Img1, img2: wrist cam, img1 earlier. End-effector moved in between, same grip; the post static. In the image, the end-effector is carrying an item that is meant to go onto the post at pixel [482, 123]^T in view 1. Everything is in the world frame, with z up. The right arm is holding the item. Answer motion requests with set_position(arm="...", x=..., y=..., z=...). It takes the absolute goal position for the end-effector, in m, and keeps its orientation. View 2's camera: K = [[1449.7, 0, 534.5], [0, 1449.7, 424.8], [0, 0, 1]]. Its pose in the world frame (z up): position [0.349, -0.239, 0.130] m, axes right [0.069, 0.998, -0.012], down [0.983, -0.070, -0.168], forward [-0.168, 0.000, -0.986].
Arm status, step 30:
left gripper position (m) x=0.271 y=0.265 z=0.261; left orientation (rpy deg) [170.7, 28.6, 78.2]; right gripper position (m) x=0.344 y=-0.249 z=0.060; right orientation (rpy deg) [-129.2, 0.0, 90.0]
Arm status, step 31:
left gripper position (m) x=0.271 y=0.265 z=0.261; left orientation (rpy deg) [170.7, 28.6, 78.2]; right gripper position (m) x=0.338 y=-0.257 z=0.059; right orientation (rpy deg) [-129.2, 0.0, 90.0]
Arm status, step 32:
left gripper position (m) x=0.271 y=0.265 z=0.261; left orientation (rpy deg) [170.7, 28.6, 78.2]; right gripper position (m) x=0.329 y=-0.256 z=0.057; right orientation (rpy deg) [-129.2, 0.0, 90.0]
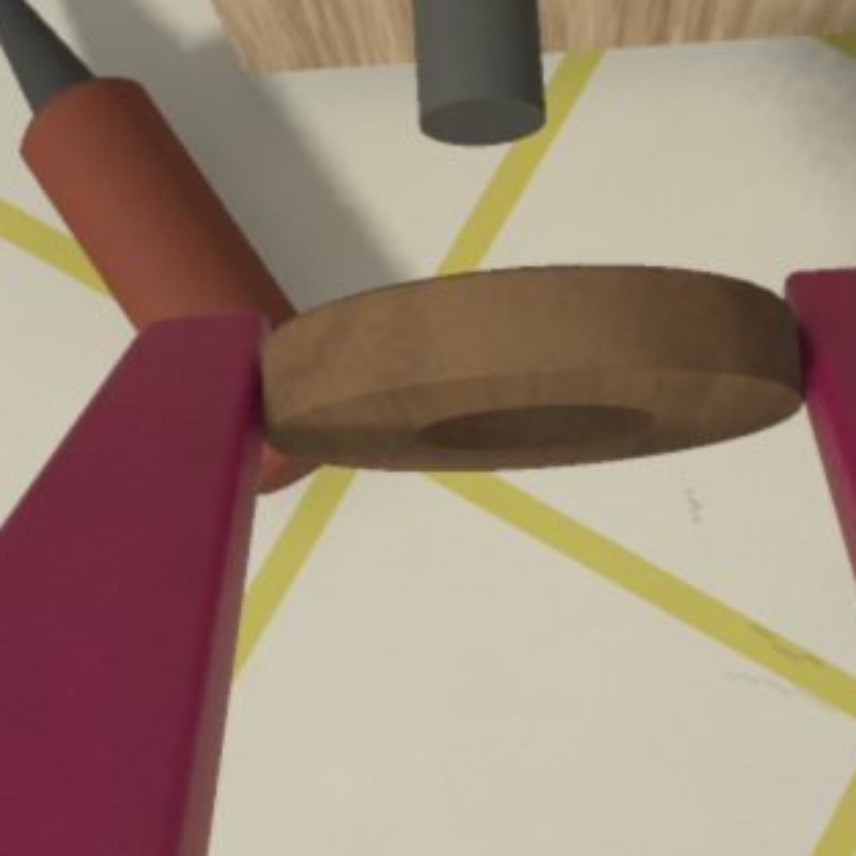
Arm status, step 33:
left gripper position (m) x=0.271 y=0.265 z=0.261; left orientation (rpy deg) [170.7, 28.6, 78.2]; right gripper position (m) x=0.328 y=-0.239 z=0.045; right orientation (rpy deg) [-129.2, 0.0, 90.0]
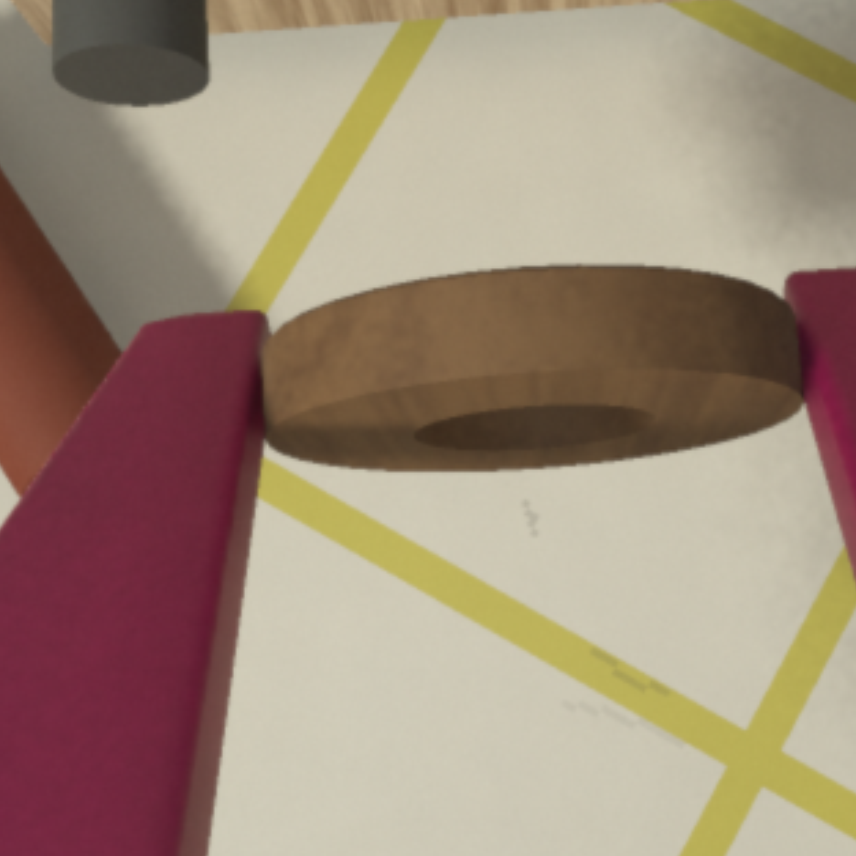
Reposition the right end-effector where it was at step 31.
set_position(arm="right", x=0.338, y=-0.257, z=0.059)
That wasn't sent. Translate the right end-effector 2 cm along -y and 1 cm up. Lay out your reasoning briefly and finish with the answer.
Now at x=0.328 y=-0.239 z=0.045
Move by x=0.000 y=-0.020 z=0.010
x: 0.328 + 0.000 = 0.328
y: -0.239 - 0.020 = -0.259
z: 0.045 + 0.010 = 0.055
Final answer: set_position(arm="right", x=0.328, y=-0.259, z=0.055)
